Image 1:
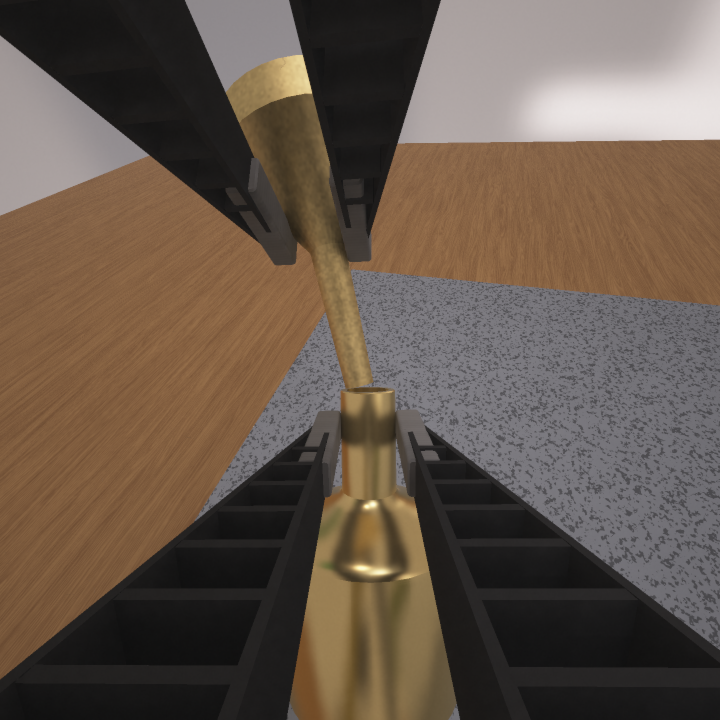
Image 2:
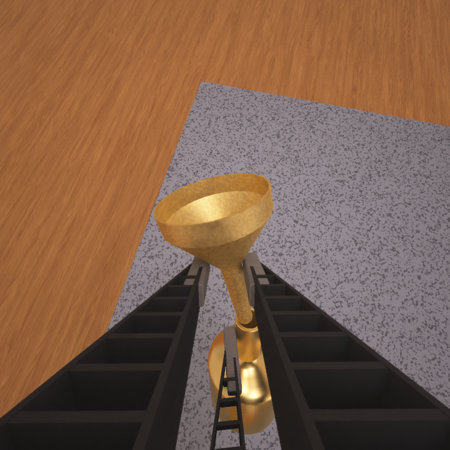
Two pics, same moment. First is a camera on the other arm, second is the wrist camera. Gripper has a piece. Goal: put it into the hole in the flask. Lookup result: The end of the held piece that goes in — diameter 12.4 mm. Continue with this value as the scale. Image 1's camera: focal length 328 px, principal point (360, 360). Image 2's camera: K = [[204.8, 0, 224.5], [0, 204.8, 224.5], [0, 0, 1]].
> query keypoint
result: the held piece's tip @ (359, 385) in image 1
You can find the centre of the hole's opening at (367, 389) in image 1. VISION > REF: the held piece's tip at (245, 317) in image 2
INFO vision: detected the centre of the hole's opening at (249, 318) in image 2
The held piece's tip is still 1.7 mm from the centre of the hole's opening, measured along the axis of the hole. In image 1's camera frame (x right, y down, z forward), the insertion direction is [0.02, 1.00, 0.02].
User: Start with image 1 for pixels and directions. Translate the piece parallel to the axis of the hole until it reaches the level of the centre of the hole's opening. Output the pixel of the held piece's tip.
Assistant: (359, 389)

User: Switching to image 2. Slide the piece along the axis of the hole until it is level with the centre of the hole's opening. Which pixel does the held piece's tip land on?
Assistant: (245, 318)

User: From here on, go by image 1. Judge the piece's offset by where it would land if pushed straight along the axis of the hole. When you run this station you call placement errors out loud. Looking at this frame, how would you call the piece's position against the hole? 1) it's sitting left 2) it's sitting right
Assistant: 1

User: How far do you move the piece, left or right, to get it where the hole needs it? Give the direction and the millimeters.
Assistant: 2.8 mm right

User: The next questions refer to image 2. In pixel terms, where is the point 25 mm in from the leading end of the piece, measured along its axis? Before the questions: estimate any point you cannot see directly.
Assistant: (238, 291)

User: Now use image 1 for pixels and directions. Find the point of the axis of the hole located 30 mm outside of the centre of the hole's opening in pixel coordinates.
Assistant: (366, 303)

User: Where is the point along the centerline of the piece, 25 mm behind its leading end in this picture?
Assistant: (343, 314)

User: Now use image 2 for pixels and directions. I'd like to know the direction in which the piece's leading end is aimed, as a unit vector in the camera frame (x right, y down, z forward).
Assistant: [0.22, 0.84, 0.49]

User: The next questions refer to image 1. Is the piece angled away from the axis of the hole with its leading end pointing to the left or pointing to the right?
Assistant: right

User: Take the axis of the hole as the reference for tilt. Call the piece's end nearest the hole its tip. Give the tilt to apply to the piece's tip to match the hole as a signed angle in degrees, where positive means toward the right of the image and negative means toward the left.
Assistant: -12.2°

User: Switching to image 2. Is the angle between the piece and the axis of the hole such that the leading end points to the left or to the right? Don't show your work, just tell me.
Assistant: right

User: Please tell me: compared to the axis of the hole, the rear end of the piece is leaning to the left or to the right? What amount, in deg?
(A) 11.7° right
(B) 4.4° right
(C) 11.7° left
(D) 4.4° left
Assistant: C
